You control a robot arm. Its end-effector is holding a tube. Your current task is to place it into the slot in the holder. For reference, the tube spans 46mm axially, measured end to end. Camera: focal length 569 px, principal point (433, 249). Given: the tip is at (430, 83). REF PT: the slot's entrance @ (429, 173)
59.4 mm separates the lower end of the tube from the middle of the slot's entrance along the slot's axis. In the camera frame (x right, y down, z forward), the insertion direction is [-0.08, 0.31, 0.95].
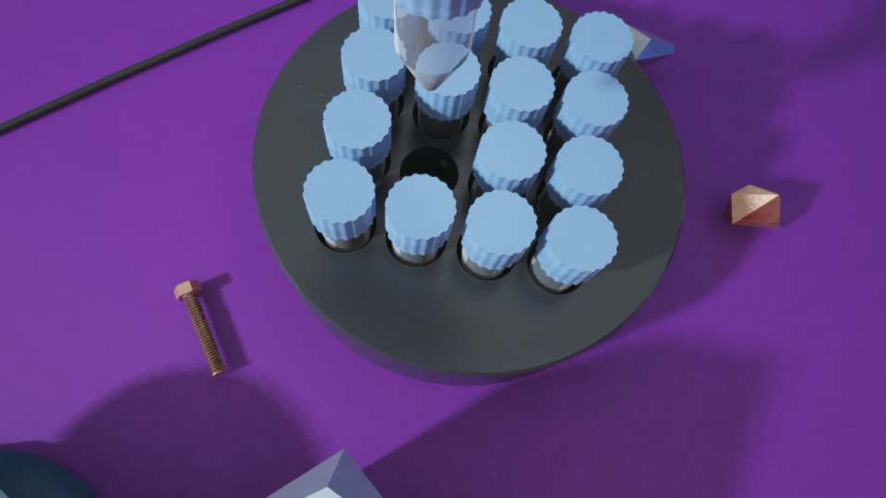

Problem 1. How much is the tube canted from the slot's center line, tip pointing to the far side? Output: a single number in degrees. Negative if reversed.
-0.5
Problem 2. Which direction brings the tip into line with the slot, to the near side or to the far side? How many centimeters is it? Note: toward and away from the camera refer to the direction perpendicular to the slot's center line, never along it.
0.68 cm to the far side
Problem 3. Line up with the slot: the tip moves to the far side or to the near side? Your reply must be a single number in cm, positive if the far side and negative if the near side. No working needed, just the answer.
0.68
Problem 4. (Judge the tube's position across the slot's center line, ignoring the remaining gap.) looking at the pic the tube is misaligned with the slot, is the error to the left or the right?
to the left
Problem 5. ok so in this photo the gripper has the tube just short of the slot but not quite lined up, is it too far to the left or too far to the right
too far to the left
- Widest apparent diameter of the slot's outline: 59 px
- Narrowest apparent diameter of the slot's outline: 53 px
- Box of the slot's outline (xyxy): [399, 146, 458, 200]
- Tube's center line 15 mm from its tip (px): (433, 39)
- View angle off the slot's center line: 26.2°
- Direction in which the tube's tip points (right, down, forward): [-0.05, 0.32, 0.94]
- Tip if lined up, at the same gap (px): (447, 60)
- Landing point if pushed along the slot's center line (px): (417, 190)
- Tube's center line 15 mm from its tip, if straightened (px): (435, 40)
